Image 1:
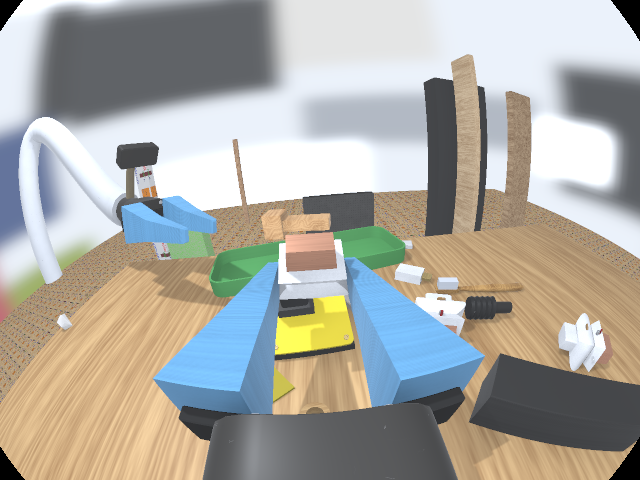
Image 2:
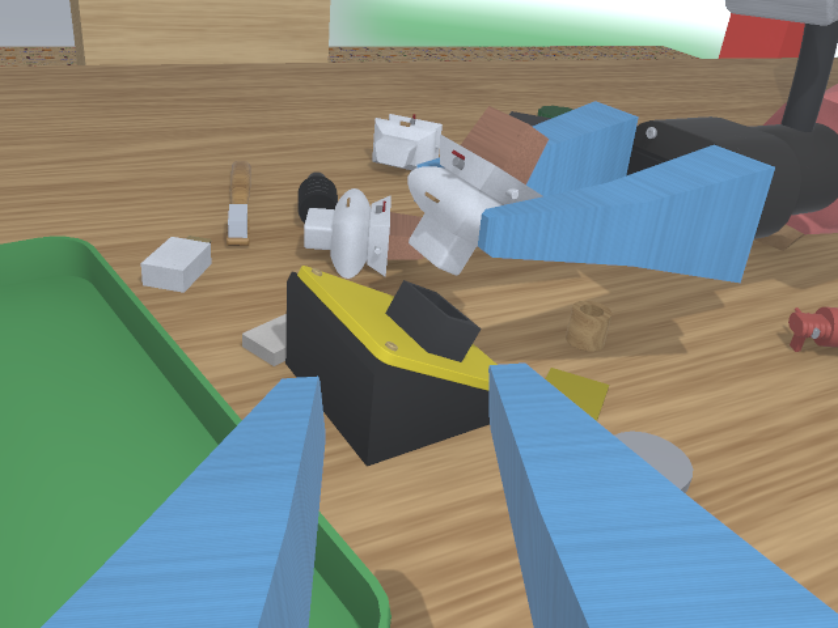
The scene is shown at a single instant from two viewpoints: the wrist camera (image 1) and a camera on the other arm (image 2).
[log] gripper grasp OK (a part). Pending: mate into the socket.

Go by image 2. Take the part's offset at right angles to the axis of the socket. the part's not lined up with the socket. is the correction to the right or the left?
to the right
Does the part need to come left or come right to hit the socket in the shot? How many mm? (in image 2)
Right, 10.3 mm
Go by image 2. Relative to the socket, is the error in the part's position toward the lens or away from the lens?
Away from the lens
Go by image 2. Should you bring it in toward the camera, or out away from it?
In toward the camera
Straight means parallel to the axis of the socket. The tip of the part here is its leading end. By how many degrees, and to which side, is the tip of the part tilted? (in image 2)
2° to the left
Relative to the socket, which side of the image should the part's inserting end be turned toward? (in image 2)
Right
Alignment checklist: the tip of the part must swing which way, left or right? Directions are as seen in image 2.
right
